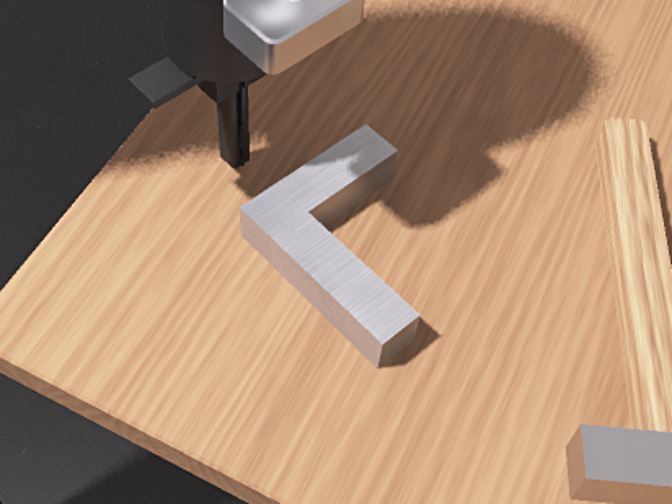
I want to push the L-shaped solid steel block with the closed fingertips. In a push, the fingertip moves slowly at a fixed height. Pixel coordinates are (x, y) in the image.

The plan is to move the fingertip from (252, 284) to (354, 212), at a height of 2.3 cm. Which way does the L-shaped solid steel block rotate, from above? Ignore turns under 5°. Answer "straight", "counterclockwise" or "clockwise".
straight
